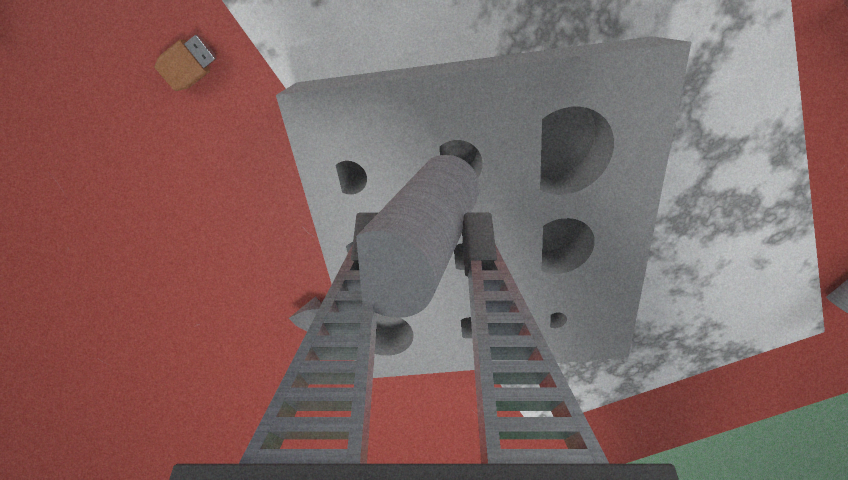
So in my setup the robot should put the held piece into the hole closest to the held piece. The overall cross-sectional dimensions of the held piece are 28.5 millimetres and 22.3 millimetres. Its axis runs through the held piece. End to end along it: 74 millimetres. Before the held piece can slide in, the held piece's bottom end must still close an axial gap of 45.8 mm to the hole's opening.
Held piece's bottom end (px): [447, 186]

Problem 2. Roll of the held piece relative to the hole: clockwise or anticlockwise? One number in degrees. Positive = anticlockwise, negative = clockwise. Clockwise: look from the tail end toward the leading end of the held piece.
-6

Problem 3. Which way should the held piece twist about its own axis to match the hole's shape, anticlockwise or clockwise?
Anticlockwise
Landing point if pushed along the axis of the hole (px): [443, 153]

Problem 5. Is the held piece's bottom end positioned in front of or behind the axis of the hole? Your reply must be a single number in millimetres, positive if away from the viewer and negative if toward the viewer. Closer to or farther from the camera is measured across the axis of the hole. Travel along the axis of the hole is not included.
-8.4

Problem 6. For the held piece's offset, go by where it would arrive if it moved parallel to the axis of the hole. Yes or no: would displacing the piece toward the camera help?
No

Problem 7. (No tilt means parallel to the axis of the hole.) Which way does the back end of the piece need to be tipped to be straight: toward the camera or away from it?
The back end needs to be tipped away from the camera.
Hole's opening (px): [456, 165]
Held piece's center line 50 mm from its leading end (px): [412, 237]
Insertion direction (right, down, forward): [0.00, -0.51, 0.86]
